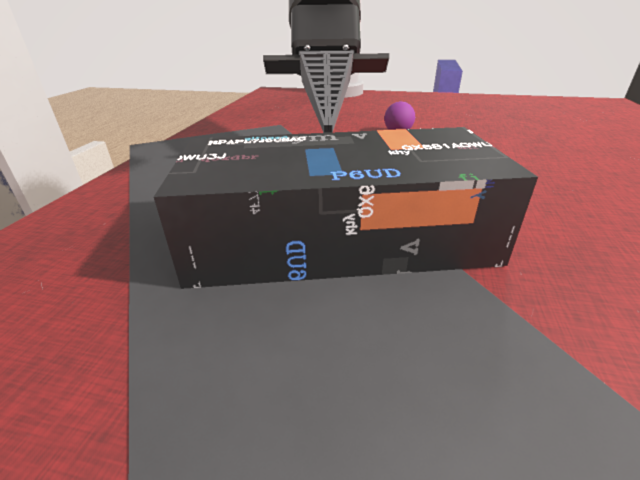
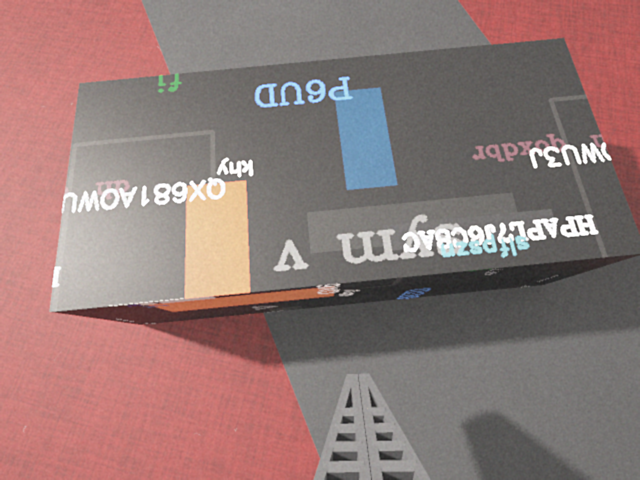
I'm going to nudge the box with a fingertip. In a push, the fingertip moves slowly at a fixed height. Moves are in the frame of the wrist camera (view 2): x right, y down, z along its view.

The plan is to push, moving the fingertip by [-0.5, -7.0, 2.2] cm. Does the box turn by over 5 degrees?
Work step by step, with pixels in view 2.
The push goes from [357, 385] to [339, 193].
In view 2, it goes mostly up.
The center of mass is at [333, 193]. Projected to the push's height, it's at [334, 169].
The push's line passes through the center of mass.
Pushing up, through the center of mass, slides it with almost no turn.
Answer: No
